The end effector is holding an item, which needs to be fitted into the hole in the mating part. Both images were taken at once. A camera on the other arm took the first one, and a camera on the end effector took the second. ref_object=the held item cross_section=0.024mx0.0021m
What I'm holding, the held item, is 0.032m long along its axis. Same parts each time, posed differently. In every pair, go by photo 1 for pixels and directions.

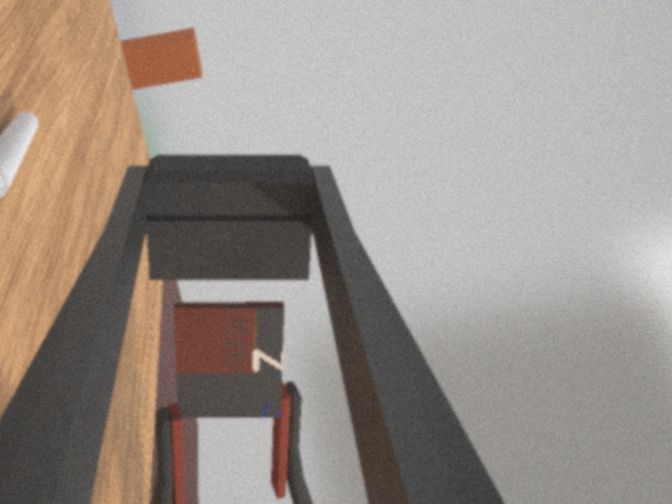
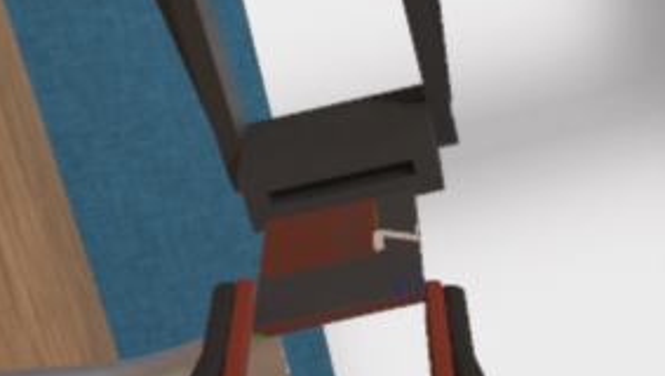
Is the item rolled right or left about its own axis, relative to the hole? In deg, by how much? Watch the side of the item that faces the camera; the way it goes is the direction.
0 deg
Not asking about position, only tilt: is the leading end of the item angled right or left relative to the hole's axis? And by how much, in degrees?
0 deg
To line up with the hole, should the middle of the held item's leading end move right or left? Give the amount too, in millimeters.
0 mm
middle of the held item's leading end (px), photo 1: [229, 304]
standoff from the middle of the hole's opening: 10 mm

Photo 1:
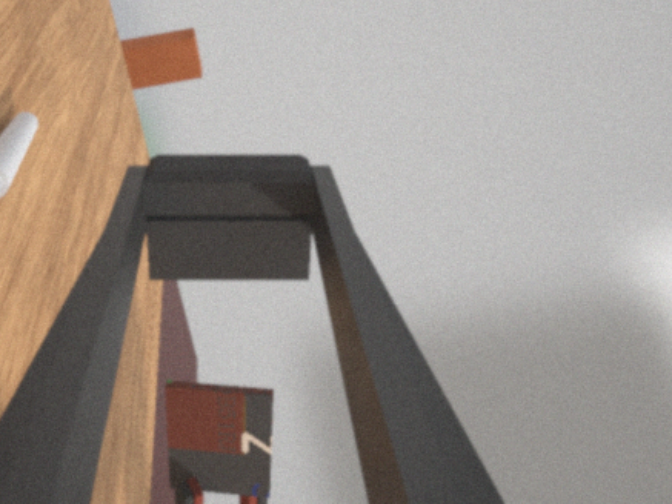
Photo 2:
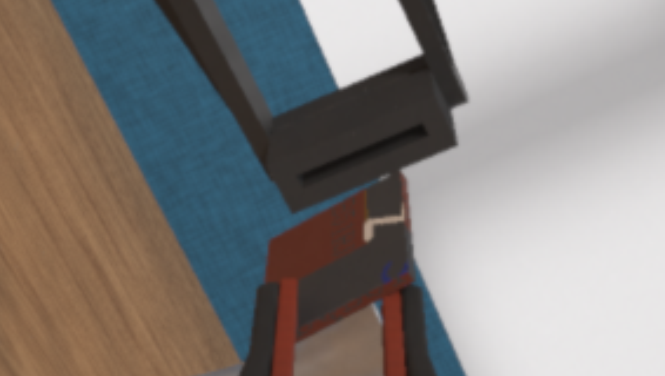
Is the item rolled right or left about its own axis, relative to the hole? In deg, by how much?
6 deg left
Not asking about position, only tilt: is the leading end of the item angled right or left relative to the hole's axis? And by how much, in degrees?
0 deg
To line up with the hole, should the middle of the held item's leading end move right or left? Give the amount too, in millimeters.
2 mm right
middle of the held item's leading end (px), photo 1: [219, 387]
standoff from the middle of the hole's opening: 29 mm
